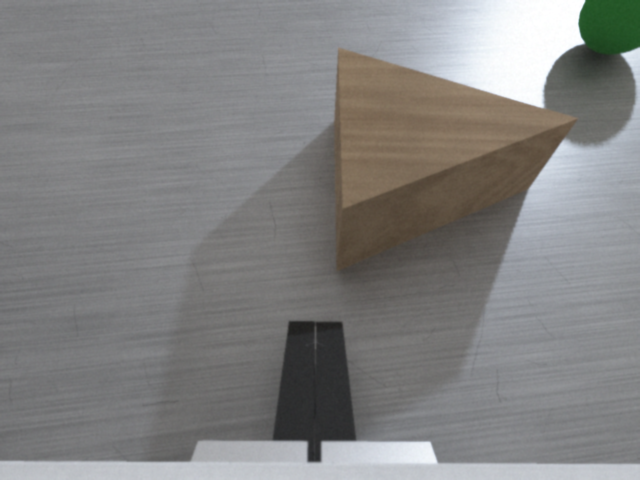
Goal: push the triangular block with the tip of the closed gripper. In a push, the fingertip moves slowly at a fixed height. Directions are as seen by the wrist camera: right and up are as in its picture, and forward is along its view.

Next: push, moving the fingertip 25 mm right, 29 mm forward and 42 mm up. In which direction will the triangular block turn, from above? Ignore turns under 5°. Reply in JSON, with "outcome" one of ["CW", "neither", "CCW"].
{"outcome": "CW"}
